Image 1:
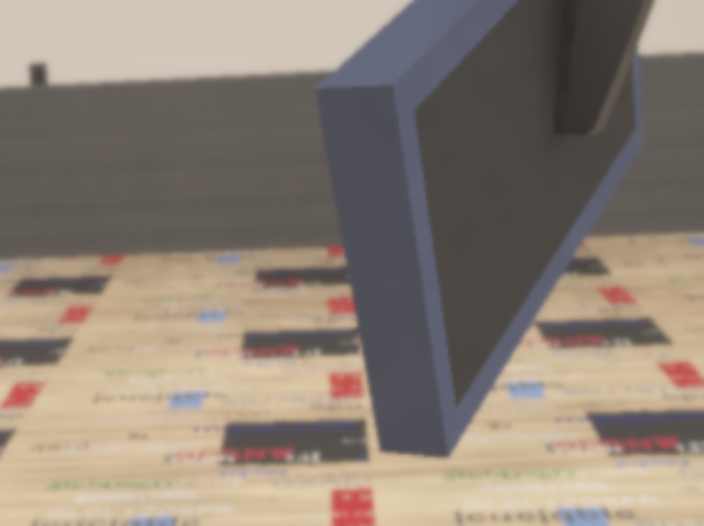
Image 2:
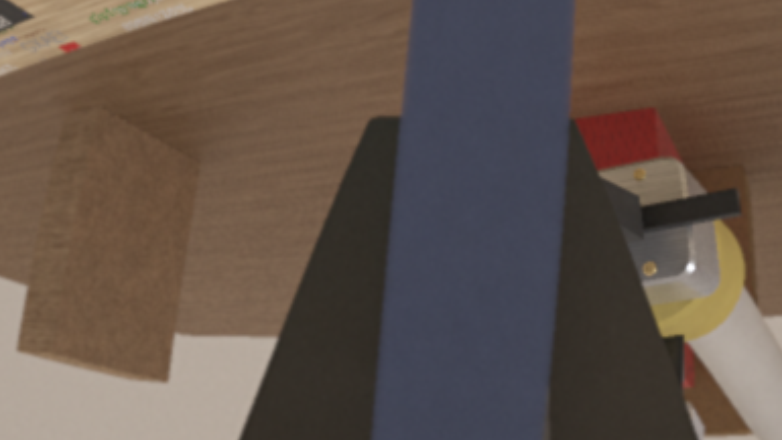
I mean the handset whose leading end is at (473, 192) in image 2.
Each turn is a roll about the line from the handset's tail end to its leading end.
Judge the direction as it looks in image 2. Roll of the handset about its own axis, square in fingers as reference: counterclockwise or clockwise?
Clockwise

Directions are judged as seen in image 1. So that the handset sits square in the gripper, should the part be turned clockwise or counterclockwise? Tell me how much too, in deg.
Clockwise, 4 degrees

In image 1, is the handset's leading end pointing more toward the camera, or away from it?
Toward

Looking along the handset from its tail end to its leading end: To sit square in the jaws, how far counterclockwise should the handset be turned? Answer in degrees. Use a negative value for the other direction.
+4
